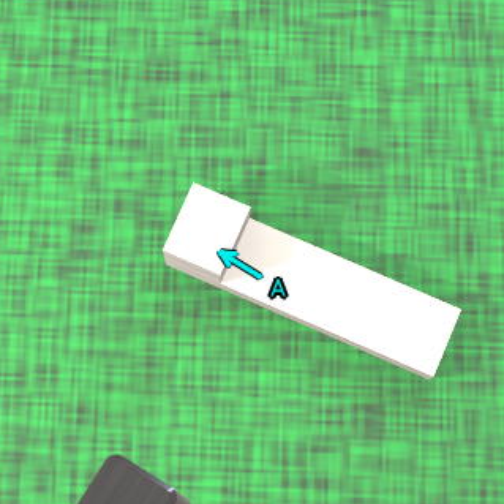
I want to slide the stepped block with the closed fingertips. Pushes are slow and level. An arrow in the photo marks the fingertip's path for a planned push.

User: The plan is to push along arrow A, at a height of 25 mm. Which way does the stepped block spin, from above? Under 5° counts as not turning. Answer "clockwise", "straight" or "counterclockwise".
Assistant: straight
